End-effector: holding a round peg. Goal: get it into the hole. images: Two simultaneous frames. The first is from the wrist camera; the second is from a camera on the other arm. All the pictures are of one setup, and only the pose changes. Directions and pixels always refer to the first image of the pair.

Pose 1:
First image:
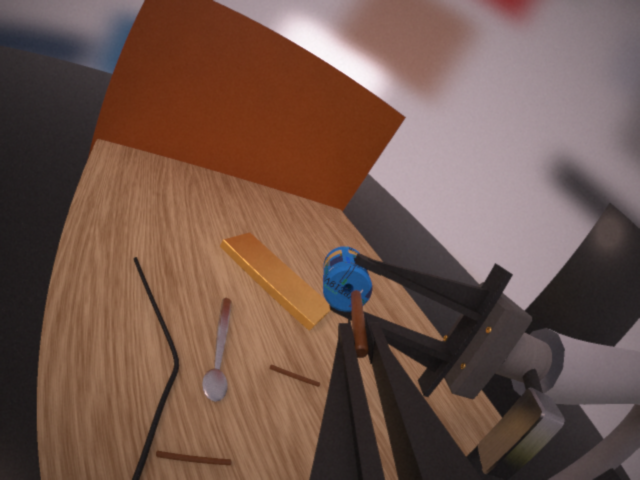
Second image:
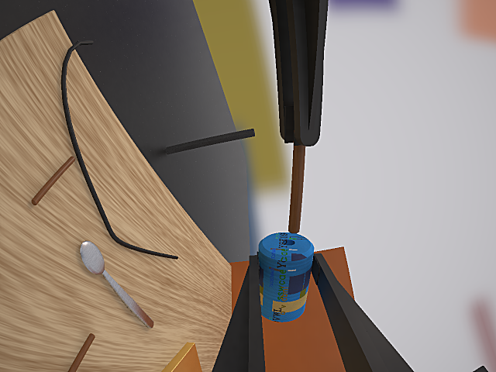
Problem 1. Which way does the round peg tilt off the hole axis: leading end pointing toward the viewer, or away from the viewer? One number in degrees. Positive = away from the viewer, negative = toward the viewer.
3.8
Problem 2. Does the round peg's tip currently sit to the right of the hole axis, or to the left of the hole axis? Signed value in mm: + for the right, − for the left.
4.0

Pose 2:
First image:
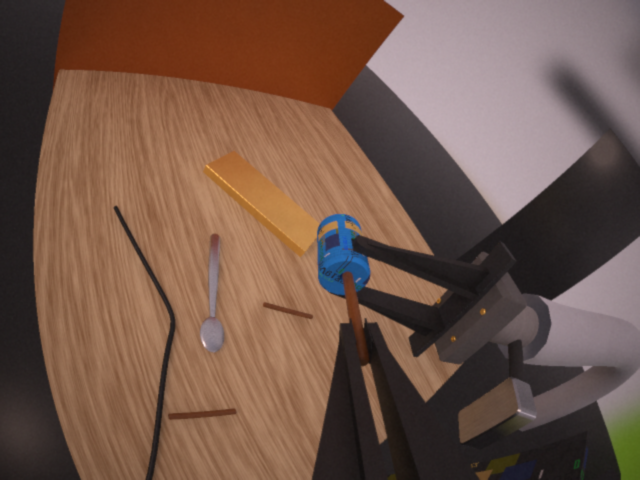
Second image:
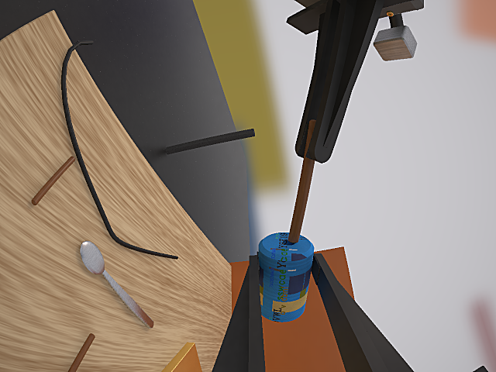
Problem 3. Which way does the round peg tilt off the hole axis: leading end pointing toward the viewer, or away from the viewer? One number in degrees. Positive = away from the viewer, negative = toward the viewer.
9.1
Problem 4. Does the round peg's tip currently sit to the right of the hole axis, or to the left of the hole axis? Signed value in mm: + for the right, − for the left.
1.4
